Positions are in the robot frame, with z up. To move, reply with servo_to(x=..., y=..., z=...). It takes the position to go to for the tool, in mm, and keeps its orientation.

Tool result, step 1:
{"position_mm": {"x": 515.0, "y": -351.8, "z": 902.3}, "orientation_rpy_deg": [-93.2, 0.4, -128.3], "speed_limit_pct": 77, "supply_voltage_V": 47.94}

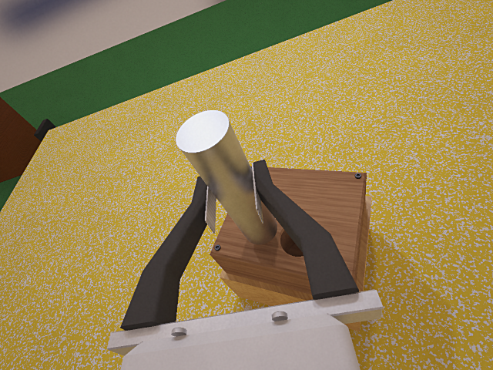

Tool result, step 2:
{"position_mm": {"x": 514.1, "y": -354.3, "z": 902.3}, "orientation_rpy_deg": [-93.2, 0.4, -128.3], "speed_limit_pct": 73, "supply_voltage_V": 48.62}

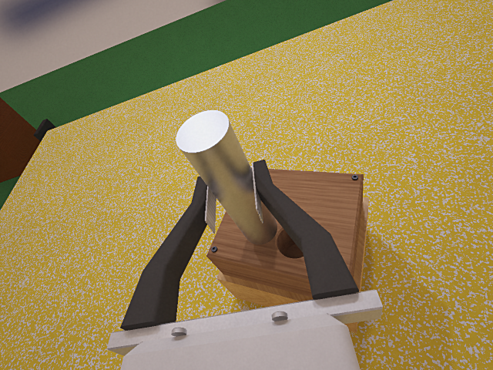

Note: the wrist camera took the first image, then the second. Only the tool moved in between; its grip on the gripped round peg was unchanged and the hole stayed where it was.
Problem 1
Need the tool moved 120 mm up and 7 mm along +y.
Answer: servo_to(x=514.1, y=-347.3, z=1022.3)
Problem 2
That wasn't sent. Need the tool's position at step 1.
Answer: {"x": 515.0, "y": -351.8, "z": 902.3}
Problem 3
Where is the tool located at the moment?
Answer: {"x": 514.1, "y": -354.3, "z": 902.3}
